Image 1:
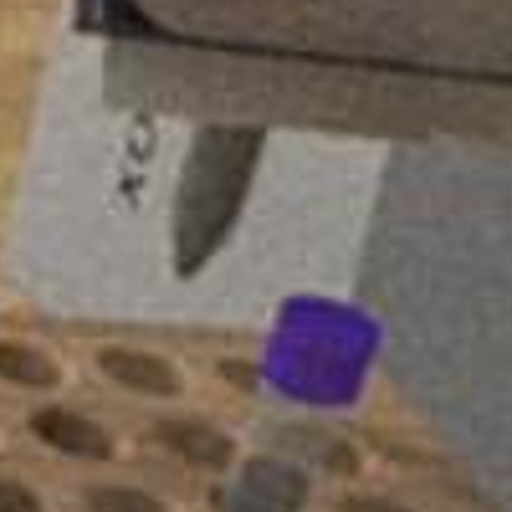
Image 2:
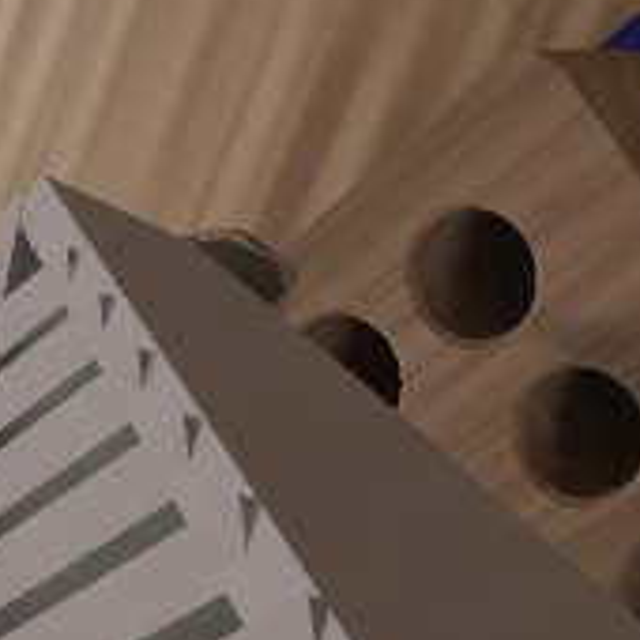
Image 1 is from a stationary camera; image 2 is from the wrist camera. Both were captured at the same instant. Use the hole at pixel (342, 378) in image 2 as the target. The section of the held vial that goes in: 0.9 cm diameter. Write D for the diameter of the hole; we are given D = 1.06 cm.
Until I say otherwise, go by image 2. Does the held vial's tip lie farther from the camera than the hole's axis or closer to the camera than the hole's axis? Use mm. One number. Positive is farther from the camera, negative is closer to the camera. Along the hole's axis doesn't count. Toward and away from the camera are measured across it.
-3

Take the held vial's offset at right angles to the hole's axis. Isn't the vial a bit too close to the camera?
Yes

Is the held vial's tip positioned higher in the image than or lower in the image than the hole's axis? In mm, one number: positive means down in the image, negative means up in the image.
-9

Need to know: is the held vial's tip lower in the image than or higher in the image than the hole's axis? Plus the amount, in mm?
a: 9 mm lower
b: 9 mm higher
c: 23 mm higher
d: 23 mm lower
b
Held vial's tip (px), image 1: (181, 280)
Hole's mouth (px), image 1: (147, 370)
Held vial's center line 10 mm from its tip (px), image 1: (207, 201)
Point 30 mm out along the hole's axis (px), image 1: (229, 130)
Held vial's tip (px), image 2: (287, 275)
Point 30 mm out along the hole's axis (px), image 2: (129, 466)
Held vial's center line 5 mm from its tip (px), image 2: (253, 283)
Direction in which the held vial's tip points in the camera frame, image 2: [0.64, -0.19, 0.74]
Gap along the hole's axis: 7 mm
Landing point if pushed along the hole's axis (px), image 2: (332, 263)
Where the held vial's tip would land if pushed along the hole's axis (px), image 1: (161, 338)

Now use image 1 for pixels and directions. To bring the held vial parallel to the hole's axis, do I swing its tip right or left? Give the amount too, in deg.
1 degree left

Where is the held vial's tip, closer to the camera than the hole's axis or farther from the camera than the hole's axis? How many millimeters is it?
10 mm farther

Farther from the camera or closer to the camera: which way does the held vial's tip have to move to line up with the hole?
Closer
